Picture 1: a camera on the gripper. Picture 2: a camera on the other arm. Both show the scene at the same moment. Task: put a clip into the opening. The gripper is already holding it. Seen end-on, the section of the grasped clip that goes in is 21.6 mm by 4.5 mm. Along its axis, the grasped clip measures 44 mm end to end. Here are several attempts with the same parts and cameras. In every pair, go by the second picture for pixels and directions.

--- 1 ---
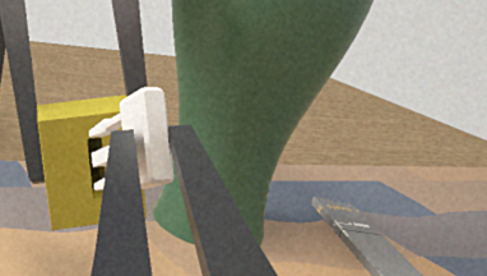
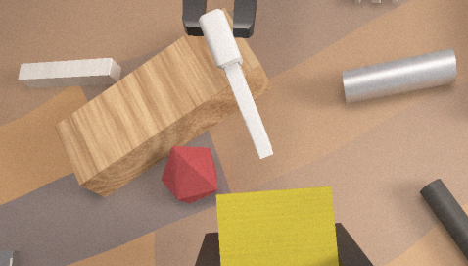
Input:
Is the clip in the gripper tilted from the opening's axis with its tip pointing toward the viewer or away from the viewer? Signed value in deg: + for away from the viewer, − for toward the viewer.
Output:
+23
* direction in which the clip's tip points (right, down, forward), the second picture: [0.37, 0.89, 0.27]
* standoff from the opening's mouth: 15.0 mm

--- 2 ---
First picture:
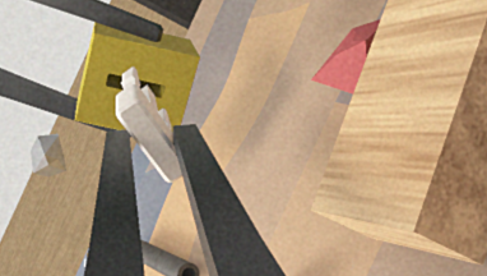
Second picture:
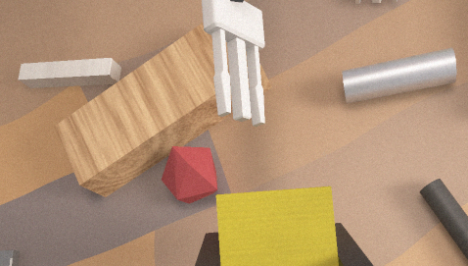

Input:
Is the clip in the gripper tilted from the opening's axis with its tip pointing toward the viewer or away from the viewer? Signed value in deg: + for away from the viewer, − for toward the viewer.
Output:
0
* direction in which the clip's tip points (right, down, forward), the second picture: [0.08, 0.99, -0.10]
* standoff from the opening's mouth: 29.5 mm

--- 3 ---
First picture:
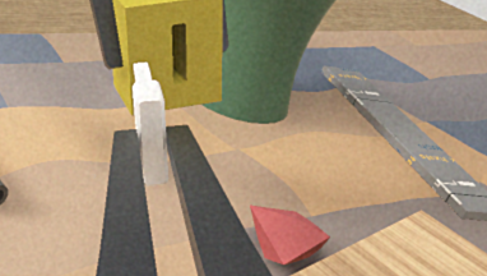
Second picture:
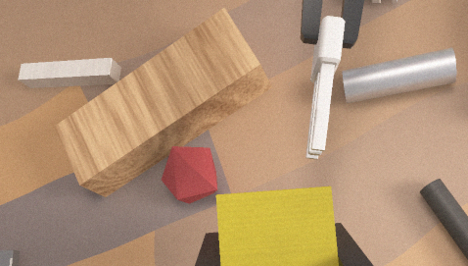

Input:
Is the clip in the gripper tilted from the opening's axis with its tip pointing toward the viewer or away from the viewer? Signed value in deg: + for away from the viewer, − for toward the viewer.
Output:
+5
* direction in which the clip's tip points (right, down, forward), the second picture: [-0.12, 0.99, 0.00]
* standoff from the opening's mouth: 16.5 mm

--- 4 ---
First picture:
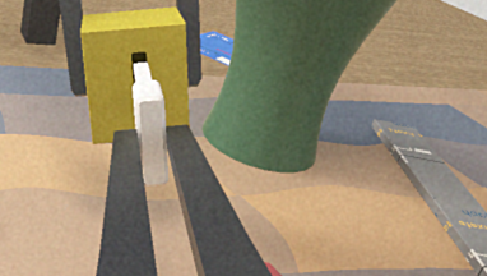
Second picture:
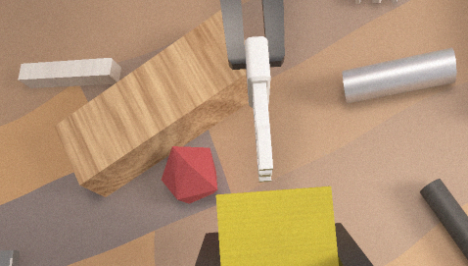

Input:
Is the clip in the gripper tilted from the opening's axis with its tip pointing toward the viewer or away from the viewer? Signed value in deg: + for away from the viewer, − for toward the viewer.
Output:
0
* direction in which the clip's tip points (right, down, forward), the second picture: [0.08, 0.99, -0.11]
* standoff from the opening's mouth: 9.1 mm

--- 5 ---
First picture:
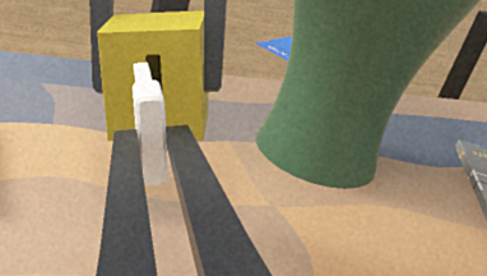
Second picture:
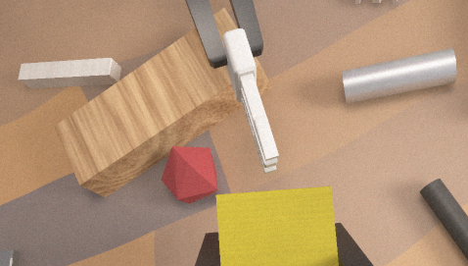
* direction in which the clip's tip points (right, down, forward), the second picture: [0.29, 0.95, -0.11]
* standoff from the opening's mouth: 12.1 mm
